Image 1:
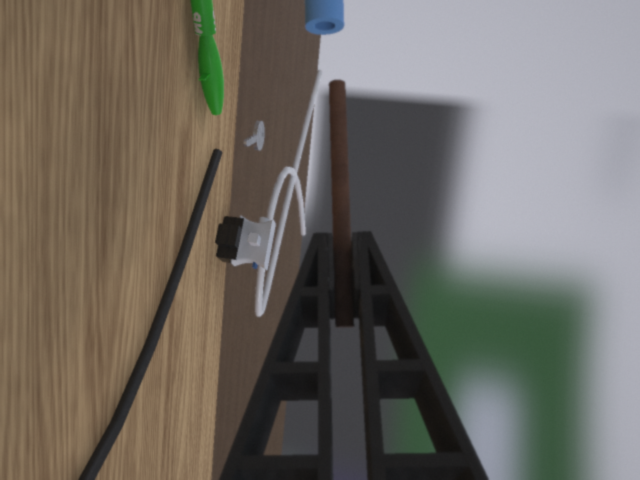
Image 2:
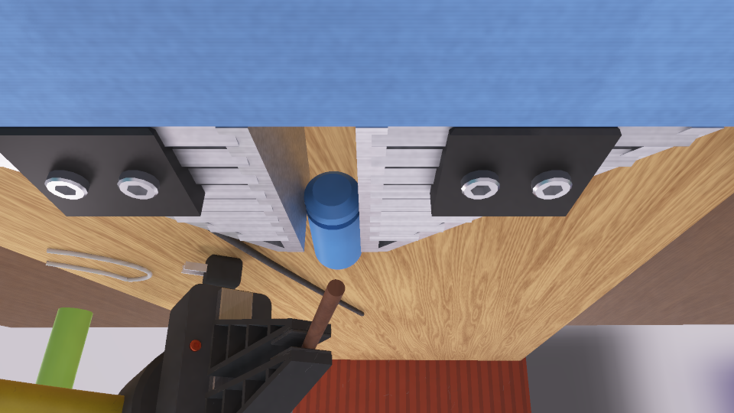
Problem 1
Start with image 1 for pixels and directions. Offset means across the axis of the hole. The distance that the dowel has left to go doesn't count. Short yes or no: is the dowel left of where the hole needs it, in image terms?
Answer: No
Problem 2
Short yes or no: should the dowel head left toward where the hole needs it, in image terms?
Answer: Yes
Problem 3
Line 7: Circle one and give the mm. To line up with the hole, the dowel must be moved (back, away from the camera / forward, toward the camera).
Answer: Back, away from the camera, 1 mm
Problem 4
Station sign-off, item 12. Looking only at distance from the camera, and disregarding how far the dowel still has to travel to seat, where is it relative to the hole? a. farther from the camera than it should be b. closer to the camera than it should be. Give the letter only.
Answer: b
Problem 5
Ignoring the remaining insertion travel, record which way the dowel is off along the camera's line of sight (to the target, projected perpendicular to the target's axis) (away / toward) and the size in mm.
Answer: Toward, 1 mm
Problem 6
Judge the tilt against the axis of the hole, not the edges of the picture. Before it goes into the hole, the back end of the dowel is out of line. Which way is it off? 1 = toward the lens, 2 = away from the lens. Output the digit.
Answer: 1
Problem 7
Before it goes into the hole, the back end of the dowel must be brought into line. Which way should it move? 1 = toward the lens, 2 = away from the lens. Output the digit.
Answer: 2
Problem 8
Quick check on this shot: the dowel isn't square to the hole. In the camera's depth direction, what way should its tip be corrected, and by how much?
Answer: Toward the camera, 13.4°
